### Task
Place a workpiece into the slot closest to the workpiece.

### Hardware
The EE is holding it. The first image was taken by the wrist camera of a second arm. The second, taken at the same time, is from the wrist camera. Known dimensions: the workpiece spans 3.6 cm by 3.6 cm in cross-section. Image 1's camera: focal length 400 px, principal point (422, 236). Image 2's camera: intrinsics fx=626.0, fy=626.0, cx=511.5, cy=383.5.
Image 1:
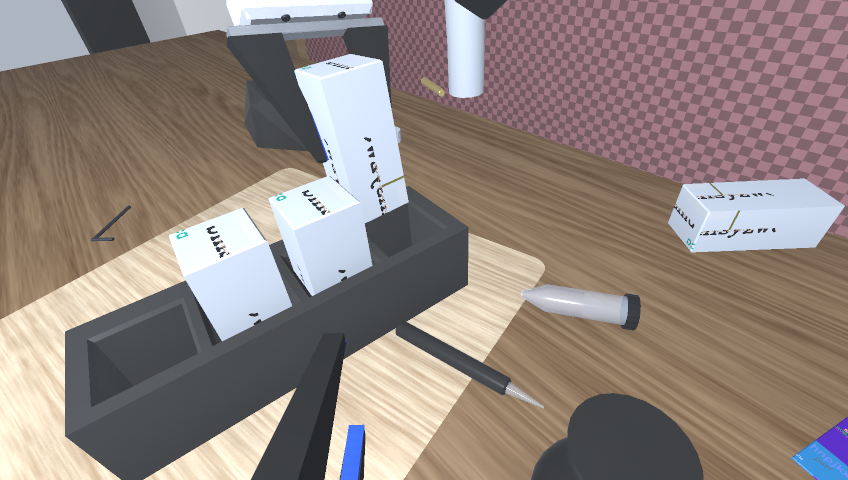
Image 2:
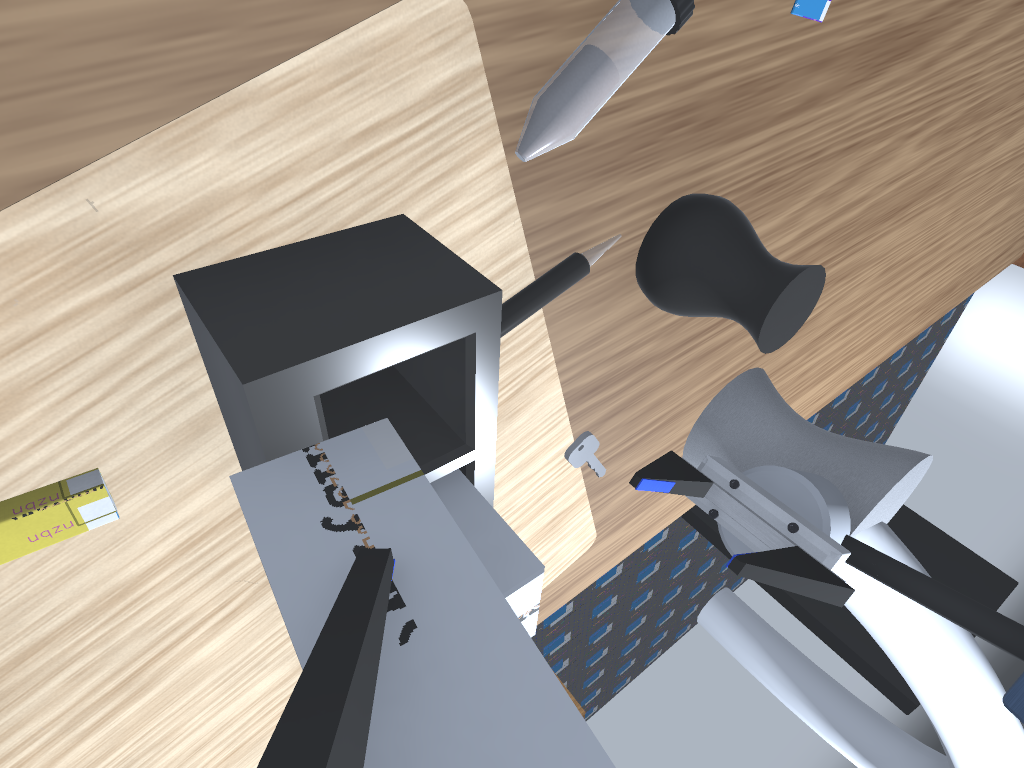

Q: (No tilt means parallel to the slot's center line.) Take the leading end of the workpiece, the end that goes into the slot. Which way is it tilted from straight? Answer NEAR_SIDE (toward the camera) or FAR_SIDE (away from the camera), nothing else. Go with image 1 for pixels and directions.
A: NEAR_SIDE

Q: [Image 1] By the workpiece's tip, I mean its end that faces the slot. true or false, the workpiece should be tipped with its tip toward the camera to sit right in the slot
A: false

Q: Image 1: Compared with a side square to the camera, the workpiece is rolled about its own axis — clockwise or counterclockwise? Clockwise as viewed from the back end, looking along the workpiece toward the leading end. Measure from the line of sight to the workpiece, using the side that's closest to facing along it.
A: Counterclockwise

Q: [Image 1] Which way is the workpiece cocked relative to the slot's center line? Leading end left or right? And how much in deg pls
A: Right, 4.1 deg

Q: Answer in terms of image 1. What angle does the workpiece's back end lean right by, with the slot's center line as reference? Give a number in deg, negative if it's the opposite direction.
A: -4.1

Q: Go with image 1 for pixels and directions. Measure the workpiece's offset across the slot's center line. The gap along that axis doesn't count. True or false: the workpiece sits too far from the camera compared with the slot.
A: True

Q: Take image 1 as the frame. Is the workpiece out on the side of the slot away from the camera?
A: Yes
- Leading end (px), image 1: (371, 204)
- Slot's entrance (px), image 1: (399, 225)
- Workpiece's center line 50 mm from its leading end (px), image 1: (353, 133)
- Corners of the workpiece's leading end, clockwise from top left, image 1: (337, 205), (380, 186), (406, 203), (361, 225)
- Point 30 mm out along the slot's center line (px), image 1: (394, 184)
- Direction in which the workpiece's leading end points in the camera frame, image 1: [0.14, 0.80, 0.58]
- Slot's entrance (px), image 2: (406, 427)
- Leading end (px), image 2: (322, 492)
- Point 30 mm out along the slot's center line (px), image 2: (470, 501)
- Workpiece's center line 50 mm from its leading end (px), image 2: (411, 671)
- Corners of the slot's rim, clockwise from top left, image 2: (323, 399), (469, 340), (469, 447), (345, 509)
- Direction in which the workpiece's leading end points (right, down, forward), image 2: [-0.53, -0.60, 0.60]
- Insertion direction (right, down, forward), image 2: [-0.60, -0.54, 0.59]
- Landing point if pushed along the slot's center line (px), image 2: (314, 480)
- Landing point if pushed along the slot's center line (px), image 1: (372, 209)

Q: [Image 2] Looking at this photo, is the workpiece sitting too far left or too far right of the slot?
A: It's sitting too far left.

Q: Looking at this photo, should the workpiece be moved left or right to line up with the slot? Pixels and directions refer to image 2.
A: It should be moved right.
